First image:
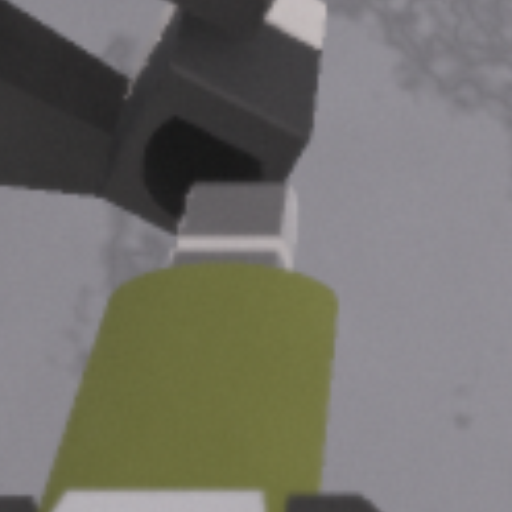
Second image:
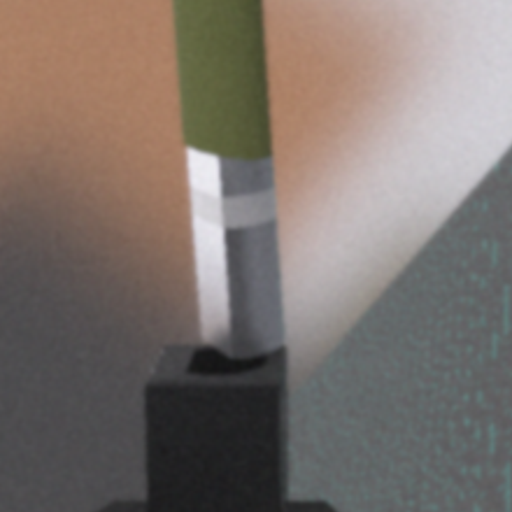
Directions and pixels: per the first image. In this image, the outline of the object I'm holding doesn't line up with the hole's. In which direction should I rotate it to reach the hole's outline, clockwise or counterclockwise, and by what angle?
Clockwise, 30°.
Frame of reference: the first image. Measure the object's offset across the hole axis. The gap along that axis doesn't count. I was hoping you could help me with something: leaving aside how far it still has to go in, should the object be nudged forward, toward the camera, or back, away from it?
forward
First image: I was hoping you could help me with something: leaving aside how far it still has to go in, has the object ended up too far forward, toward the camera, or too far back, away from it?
back
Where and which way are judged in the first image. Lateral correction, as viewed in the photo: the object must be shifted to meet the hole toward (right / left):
Left
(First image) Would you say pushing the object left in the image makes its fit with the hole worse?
No
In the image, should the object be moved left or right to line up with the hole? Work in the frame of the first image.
Left
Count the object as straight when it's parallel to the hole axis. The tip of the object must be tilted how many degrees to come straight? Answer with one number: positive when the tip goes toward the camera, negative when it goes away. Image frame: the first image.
+4°
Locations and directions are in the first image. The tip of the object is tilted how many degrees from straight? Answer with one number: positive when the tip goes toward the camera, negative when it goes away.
-4°
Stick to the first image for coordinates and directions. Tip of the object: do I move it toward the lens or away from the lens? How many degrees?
Toward the lens, 4°
